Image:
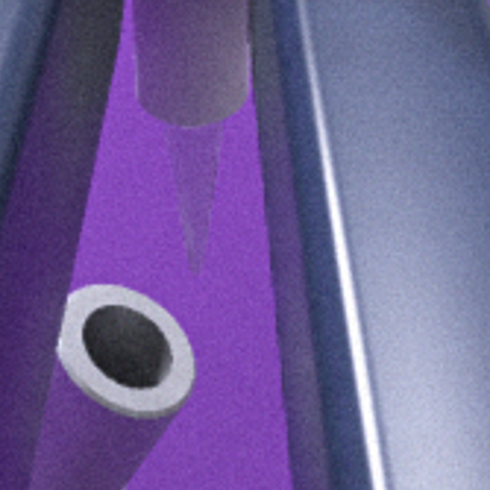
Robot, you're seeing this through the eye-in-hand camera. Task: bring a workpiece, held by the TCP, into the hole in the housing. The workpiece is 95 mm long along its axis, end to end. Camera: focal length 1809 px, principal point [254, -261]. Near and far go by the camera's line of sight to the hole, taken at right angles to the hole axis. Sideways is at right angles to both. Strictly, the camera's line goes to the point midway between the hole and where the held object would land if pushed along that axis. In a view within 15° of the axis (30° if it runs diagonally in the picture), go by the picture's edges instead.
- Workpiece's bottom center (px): [195, 269]
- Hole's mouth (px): [127, 346]
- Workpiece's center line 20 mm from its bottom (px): [191, 75]
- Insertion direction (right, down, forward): [-0.45, 0.77, 0.44]
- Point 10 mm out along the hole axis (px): [180, 269]
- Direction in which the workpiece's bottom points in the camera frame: [0.00, 0.88, 0.47]
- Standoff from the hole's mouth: 0.91 cm
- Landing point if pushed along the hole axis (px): [148, 339]
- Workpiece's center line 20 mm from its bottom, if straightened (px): [310, 102]
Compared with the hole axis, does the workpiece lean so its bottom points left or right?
Right
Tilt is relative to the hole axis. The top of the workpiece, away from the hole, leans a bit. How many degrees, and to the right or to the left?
25° to the left
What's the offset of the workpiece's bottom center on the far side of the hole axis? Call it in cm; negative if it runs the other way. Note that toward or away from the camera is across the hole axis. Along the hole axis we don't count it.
0.21
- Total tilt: 27°
